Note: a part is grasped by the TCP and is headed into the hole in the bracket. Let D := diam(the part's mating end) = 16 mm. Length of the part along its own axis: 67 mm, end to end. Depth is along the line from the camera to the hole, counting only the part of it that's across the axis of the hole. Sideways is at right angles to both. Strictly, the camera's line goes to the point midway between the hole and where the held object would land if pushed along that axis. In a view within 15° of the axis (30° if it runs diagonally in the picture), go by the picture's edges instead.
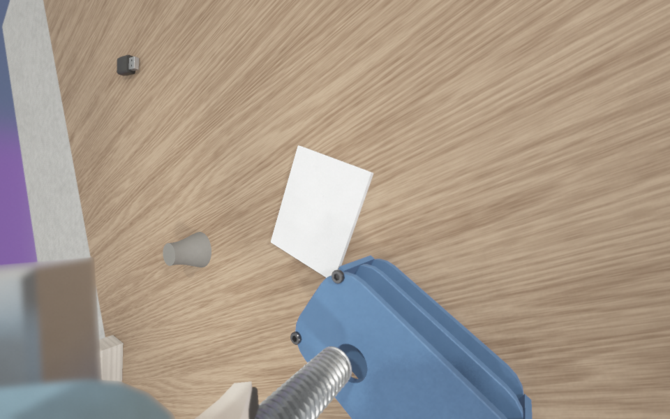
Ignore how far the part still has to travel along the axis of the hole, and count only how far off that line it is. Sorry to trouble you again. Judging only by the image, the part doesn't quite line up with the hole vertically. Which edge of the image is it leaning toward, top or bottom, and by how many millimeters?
Top, 3.5 mm
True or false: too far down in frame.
False
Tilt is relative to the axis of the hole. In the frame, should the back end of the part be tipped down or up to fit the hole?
up
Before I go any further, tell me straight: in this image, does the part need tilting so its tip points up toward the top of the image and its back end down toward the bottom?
No
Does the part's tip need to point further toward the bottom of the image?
Yes
